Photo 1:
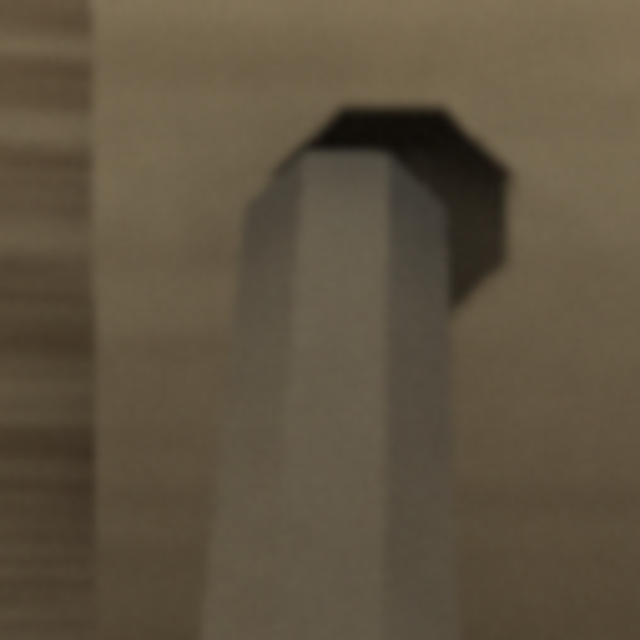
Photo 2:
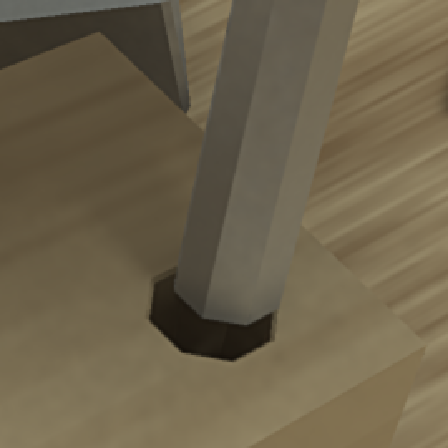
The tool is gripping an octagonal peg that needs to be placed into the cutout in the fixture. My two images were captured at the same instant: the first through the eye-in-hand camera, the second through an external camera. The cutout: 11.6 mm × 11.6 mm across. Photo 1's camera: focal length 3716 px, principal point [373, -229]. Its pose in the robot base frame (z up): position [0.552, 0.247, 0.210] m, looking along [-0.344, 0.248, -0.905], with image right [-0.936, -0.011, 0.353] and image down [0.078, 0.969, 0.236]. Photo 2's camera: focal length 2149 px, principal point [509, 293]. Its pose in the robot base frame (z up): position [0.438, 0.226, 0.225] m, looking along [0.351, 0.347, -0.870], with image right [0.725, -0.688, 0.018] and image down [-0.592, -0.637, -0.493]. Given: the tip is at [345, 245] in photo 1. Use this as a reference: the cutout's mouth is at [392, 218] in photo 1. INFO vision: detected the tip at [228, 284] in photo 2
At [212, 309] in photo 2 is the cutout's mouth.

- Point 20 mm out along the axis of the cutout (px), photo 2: [251, 159]

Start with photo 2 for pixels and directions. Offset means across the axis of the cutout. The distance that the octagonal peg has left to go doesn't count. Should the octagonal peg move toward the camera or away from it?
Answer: toward
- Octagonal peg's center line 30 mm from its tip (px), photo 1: [334, 533]
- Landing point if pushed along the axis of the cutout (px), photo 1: [345, 235]
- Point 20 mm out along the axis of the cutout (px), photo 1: [398, 380]

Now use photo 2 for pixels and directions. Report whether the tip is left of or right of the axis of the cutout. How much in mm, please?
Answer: Right, 0.8 mm

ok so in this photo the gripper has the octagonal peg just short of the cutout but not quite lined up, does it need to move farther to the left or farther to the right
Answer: farther to the left

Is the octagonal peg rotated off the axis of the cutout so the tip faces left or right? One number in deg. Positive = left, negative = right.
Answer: -1
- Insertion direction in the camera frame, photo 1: [-0.01, -0.25, 0.97]

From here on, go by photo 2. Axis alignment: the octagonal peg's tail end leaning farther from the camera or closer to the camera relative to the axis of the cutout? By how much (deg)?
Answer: Farther, 2°

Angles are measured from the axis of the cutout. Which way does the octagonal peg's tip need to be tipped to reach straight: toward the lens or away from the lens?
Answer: Away from the lens, by 2°.
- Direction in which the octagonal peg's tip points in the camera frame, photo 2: [-0.25, 0.70, 0.67]
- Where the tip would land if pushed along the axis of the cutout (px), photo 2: [225, 293]
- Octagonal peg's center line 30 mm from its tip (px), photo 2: [285, 39]

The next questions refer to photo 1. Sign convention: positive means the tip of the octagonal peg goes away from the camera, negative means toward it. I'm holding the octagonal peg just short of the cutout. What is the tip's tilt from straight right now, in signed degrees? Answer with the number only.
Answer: -2
